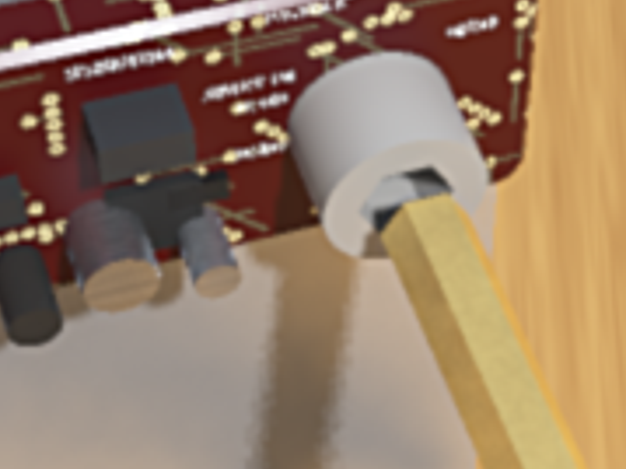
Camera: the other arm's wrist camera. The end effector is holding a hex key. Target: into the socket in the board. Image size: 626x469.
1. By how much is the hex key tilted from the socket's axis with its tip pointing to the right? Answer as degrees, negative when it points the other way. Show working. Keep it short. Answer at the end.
Tip at [422, 220]
20 mm back along its center line: [497, 385]
If it were straight, that would be at [495, 385]
The difference has a component of 1.5 px to the right
At about 11.27 px/mm, that's 1.5 / 11.27 = 0.1 mm
Its back end leans asin(0.1 / 20) = 0° that way
Answer: 0
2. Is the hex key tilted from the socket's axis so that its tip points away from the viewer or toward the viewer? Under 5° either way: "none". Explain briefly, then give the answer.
Tip at [422, 220]
20 mm back along its center line: [497, 385]
If it were straight, that would be at [495, 385]
The difference has a component of 0.9 px away from the viewer
At about 6.15 px/mm, that's 0.9 / 6.15 = 0.1 mm
Its back end leans asin(0.1 / 20) = 0° that way
Answer: none
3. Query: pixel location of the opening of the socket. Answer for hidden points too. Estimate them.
[406, 200]
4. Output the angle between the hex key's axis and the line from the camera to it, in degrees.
53°
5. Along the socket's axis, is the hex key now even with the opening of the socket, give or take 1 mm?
no
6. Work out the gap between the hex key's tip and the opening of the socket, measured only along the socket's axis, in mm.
2.8 mm
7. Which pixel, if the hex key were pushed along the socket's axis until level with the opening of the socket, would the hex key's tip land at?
[413, 199]
